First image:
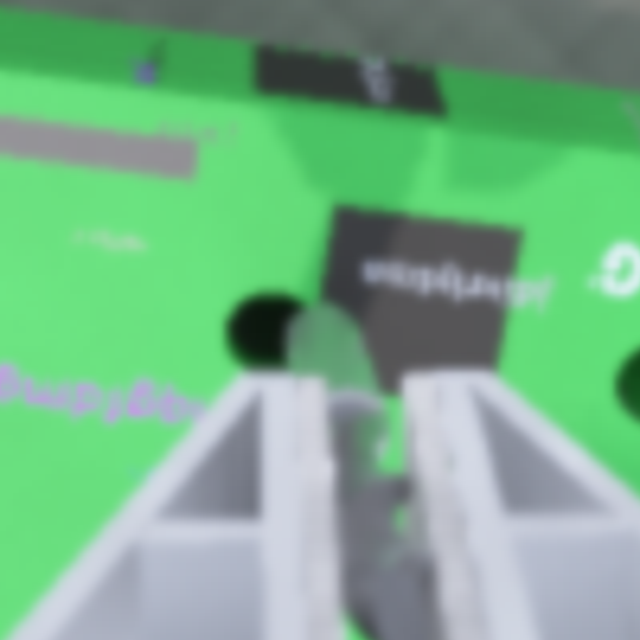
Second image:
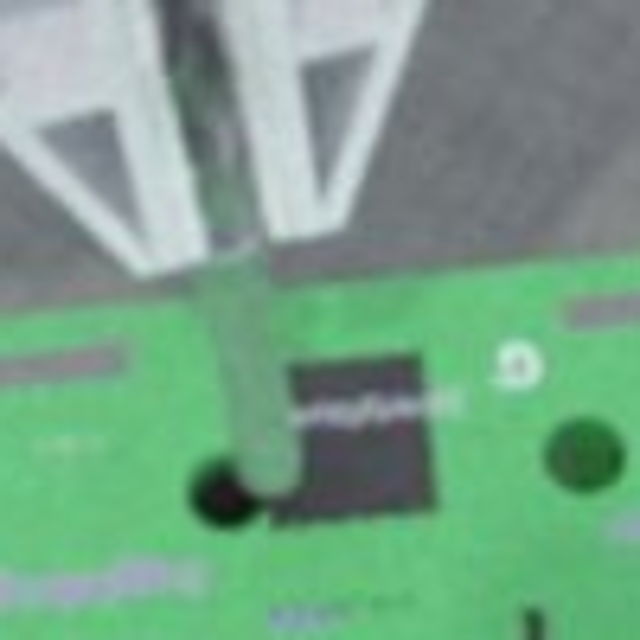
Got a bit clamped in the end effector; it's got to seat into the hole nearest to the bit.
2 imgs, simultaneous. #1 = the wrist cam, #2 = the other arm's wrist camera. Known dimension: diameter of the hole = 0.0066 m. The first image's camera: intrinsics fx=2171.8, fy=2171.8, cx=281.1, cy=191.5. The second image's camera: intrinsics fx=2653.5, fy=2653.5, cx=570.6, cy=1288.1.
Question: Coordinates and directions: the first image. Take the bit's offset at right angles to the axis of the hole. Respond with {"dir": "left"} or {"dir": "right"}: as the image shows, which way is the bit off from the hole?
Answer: {"dir": "right"}

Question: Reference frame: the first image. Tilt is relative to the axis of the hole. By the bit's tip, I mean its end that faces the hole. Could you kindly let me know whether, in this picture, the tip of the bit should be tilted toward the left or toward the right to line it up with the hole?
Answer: The tip should be tilted toward the right.

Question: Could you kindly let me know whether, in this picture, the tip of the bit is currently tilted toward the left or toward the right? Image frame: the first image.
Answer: The tip is tilted toward the left.

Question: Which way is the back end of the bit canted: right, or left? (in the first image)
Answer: It's canted right.

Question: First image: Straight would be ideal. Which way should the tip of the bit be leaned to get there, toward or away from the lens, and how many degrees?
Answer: Toward the lens, 10.3°
